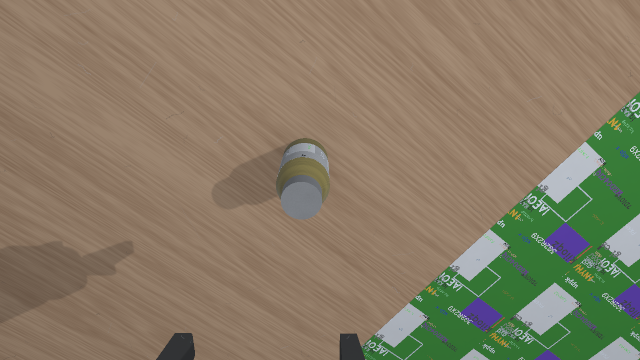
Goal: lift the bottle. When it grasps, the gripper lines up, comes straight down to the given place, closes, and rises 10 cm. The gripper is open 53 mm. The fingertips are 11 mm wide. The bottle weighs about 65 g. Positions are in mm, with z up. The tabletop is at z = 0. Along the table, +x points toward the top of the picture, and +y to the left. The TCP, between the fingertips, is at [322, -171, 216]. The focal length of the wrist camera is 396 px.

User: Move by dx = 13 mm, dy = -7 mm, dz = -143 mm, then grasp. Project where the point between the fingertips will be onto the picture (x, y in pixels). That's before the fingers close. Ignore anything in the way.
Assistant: [301, 172]

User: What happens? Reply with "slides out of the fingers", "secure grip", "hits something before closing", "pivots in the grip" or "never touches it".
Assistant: slides out of the fingers

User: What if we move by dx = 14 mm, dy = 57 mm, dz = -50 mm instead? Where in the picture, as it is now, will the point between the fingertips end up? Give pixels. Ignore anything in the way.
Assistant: [156, 238]

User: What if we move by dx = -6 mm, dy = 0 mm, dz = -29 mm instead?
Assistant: [275, 304]

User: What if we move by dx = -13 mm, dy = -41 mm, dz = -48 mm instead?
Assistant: [363, 290]

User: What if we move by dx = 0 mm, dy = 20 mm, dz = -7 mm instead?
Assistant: [215, 330]

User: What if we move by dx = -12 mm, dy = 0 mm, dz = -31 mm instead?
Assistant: [276, 312]

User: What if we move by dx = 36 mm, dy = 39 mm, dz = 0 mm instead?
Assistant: [143, 258]
